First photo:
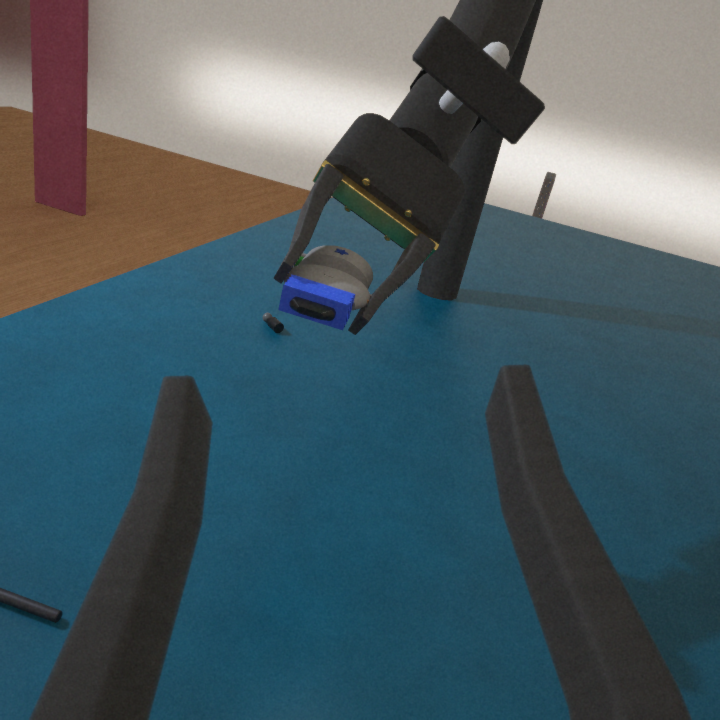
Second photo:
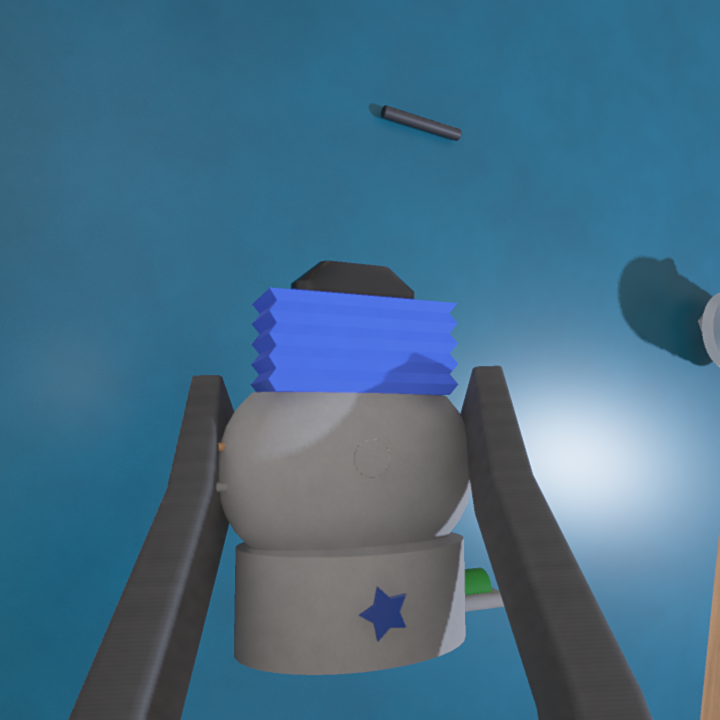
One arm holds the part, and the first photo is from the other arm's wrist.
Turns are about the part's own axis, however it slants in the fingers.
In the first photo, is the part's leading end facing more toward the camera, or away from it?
toward
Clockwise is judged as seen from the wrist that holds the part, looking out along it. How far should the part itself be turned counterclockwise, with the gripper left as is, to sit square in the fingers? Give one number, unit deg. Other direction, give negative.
20.3
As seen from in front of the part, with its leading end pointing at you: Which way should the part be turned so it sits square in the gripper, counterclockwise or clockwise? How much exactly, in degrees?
20.3° clockwise
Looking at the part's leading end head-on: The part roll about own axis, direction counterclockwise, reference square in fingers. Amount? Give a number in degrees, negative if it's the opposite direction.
20.3
